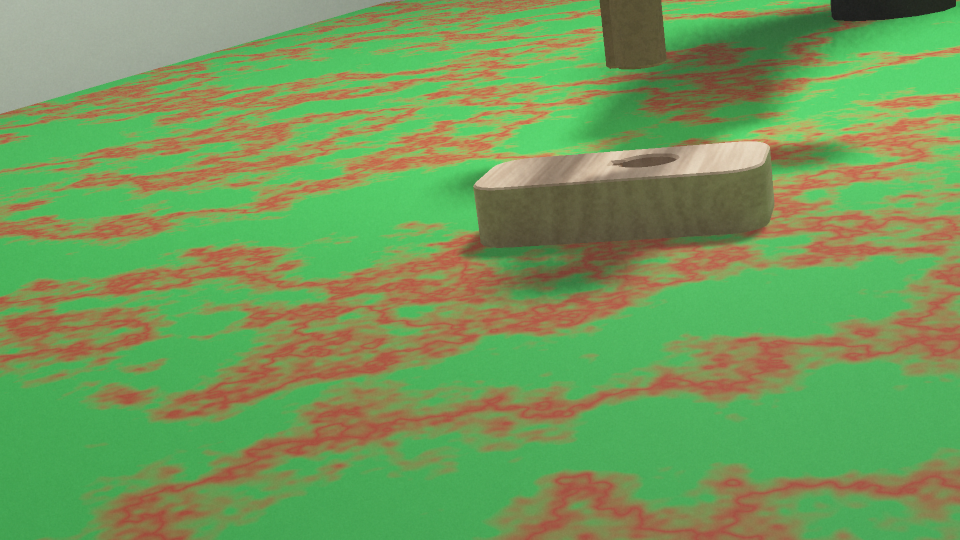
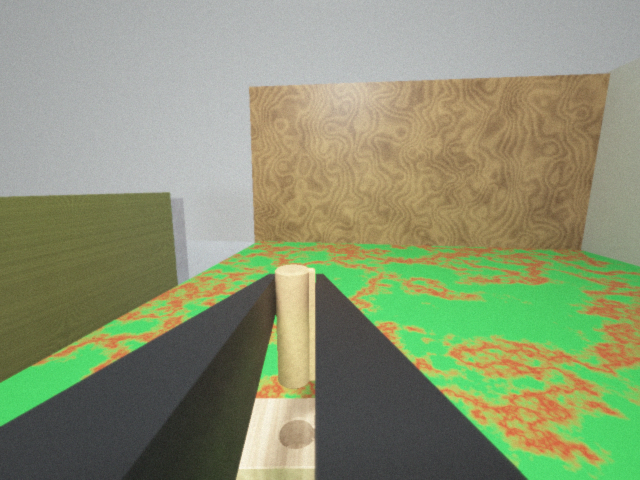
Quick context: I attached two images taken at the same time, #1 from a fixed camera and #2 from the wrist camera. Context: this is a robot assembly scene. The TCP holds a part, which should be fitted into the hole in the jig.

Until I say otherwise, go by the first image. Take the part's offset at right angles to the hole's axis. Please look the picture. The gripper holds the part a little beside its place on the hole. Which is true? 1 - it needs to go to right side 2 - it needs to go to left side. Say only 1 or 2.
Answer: 2
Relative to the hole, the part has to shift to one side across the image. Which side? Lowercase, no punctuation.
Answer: left
